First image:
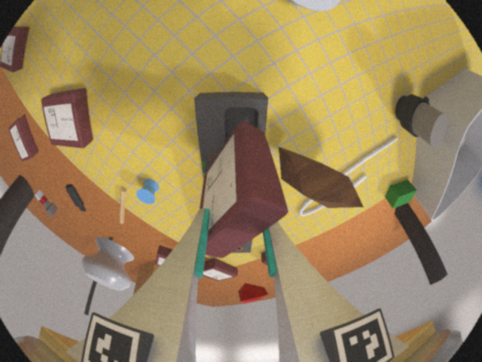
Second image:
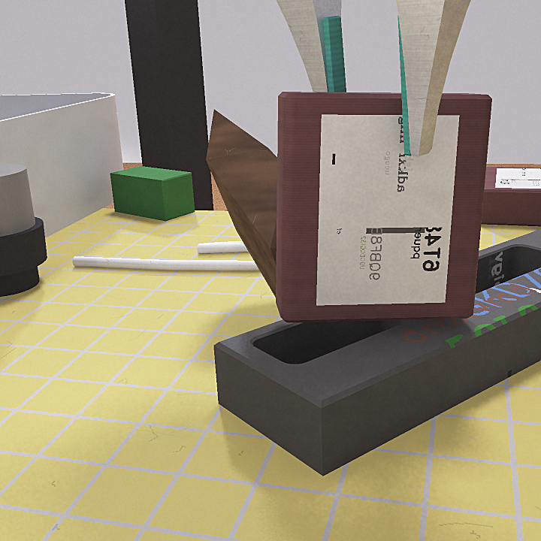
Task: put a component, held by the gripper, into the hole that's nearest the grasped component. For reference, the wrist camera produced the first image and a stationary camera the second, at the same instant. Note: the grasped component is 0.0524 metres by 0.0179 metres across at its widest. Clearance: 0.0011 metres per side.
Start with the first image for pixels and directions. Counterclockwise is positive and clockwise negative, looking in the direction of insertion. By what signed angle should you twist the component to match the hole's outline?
+32°
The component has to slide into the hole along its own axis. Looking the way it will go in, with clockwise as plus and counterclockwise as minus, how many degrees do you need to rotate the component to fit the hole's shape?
-32°
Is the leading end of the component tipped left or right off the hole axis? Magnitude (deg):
1° left
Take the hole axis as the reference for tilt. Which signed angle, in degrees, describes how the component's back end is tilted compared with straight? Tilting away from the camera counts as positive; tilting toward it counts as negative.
+5°
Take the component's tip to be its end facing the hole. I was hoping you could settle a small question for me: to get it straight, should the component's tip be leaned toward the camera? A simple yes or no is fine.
No
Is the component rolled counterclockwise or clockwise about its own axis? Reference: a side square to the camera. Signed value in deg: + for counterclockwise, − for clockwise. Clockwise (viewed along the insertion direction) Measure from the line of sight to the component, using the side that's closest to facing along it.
-31
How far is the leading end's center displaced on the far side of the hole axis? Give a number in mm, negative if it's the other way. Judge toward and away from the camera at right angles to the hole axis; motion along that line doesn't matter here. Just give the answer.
3.9
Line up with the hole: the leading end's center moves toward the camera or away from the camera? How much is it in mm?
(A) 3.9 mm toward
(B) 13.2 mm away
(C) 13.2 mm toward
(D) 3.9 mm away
A
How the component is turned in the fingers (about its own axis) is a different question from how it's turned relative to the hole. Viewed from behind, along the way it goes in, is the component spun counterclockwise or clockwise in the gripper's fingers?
clockwise
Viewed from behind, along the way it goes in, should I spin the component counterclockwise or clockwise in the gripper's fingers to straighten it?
counterclockwise
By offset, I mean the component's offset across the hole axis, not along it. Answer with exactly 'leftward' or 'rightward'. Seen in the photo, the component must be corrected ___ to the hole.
rightward
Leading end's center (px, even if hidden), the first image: [231, 156]
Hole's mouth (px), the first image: [241, 147]
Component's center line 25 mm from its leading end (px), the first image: [232, 183]
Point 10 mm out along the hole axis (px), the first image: [241, 155]
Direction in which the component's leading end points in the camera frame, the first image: [-0.04, -0.71, 0.71]
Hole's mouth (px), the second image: [346, 323]
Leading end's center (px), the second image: [372, 311]
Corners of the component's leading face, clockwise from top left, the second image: [278, 304], [450, 300], [471, 318], [285, 323]
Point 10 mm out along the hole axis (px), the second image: [345, 290]
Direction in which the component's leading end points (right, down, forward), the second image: [-0.01, 0.97, 0.26]
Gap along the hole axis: 4.5 mm
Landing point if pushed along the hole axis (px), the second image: [372, 326]
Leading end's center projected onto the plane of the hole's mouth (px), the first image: [231, 152]
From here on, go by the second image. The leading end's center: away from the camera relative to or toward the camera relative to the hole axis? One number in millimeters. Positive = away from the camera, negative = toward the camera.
-1.8
